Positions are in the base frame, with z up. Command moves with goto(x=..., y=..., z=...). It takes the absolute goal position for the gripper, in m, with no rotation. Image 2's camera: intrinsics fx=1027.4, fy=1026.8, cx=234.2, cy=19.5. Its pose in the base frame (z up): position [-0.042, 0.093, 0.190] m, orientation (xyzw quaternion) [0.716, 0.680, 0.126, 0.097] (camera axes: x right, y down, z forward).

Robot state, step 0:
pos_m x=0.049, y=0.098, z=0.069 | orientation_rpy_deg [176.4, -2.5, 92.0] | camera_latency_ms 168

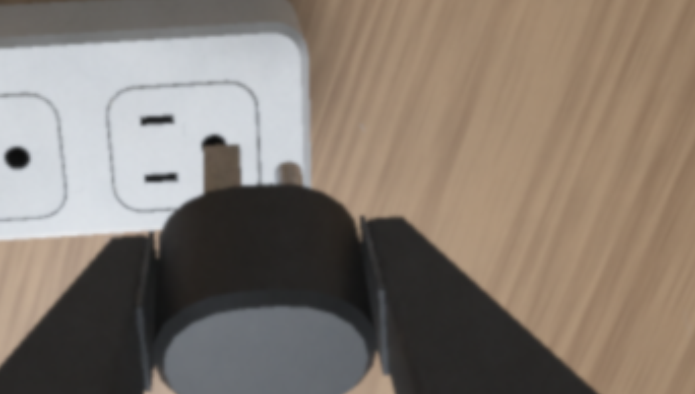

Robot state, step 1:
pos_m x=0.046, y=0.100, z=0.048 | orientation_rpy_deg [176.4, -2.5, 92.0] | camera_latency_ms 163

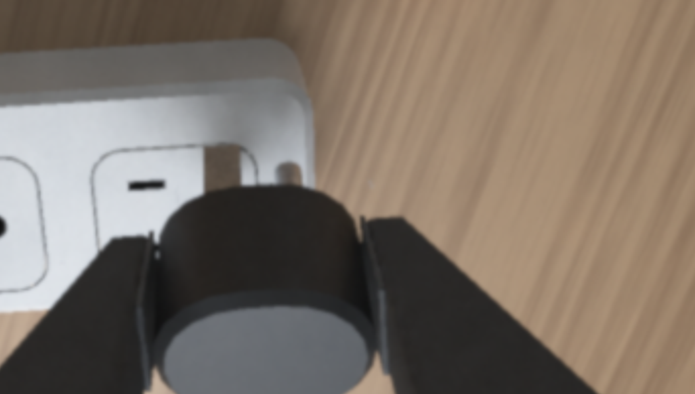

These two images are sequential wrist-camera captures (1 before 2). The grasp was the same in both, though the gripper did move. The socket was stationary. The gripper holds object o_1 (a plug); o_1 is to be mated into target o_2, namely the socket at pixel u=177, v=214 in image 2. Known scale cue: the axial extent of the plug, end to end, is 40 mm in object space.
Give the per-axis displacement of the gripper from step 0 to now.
x=-0.003, y=0.002, z=-0.021

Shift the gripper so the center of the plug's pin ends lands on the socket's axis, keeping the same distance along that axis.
goto(x=0.057, y=0.086, z=0.048)
